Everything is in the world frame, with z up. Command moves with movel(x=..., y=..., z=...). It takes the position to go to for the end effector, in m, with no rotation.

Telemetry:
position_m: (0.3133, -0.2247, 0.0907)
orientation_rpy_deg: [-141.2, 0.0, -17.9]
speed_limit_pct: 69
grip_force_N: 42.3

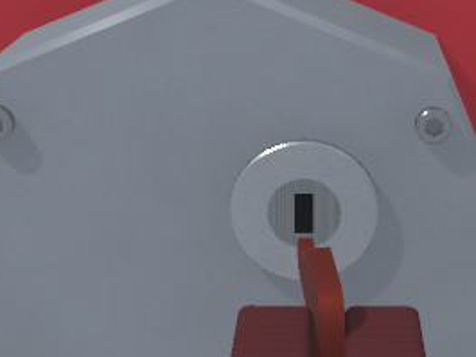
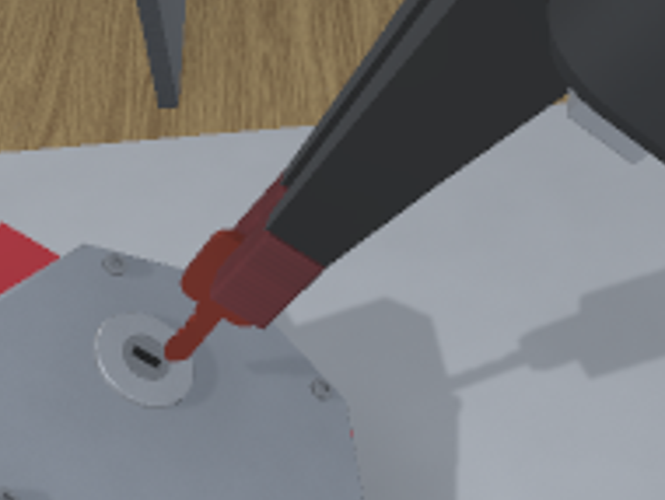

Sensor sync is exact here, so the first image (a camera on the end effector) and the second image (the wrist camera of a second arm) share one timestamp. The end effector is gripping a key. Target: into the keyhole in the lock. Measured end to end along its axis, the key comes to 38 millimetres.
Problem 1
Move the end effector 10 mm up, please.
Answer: movel(x=0.3133, y=-0.2247, z=0.1007)
